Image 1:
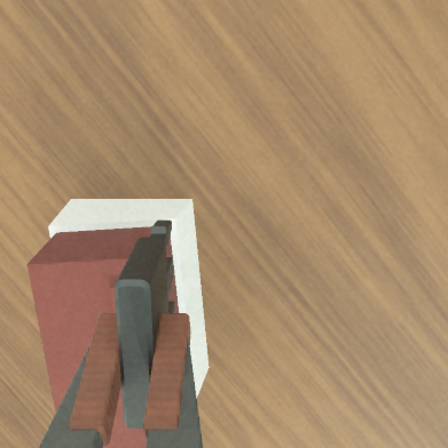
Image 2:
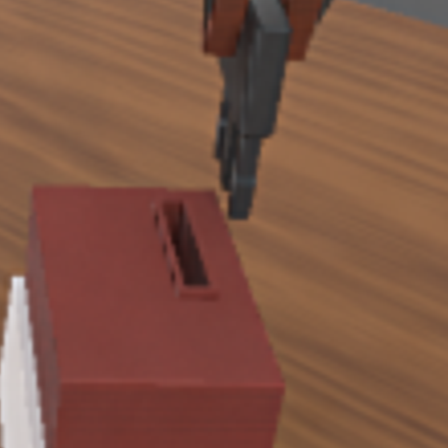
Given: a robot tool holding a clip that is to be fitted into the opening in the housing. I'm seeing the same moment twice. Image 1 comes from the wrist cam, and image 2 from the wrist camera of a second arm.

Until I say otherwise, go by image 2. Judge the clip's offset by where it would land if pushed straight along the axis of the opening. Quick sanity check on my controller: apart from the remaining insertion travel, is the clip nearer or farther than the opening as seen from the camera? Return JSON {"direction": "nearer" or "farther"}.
{"direction": "farther"}
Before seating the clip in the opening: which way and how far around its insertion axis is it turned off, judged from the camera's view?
clockwise 3.8°
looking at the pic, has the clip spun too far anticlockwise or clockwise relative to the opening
clockwise
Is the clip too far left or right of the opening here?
right
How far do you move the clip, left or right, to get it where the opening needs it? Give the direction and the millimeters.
7.7 mm left
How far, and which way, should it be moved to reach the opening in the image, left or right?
7.7 mm left
